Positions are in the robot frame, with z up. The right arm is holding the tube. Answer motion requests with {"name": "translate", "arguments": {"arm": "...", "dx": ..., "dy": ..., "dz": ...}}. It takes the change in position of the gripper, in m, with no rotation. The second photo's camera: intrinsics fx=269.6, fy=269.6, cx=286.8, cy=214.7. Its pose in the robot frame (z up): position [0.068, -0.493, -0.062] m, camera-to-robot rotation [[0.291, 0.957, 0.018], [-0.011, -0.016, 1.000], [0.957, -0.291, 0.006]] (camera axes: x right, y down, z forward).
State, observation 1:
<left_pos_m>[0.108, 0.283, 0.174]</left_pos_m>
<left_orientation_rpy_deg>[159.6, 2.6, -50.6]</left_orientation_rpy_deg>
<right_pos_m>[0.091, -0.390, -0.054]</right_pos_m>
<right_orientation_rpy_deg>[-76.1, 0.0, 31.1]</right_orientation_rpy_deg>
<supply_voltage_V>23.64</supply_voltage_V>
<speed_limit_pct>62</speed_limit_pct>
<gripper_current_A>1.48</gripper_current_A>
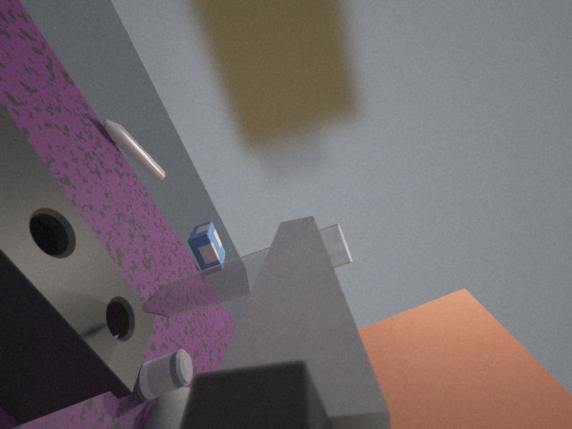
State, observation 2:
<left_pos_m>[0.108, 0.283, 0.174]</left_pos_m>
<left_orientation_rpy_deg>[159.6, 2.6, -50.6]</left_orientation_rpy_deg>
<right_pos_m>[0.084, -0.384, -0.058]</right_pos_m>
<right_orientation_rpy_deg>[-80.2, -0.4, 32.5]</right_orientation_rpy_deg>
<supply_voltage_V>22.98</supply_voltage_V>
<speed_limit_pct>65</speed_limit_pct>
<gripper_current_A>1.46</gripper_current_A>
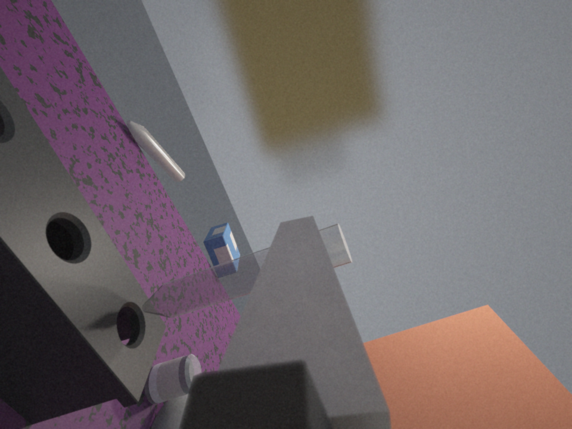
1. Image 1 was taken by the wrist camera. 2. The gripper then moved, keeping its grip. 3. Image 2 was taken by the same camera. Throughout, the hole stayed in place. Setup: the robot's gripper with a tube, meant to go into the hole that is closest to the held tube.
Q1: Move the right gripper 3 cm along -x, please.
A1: {"name": "translate", "arguments": {"arm": "right", "dx": -0.030, "dy": 0.000, "dz": 0.000}}

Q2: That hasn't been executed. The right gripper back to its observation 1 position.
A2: {"name": "translate", "arguments": {"arm": "right", "dx": 0.007, "dy": -0.006, "dz": 0.004}}
